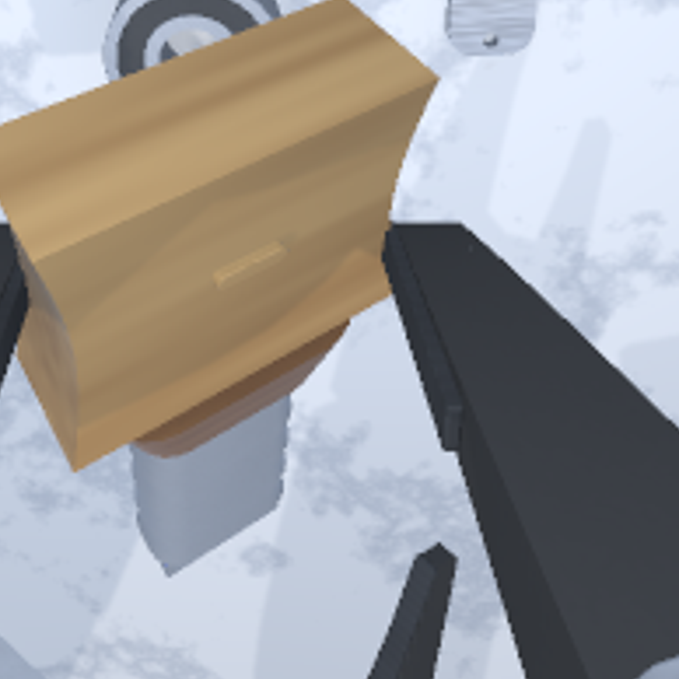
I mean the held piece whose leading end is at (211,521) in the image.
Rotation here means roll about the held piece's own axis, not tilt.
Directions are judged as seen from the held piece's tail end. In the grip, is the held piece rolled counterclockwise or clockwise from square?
Counterclockwise
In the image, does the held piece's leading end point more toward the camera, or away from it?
Away
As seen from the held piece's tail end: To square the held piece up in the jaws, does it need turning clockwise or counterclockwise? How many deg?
Clockwise, 31°
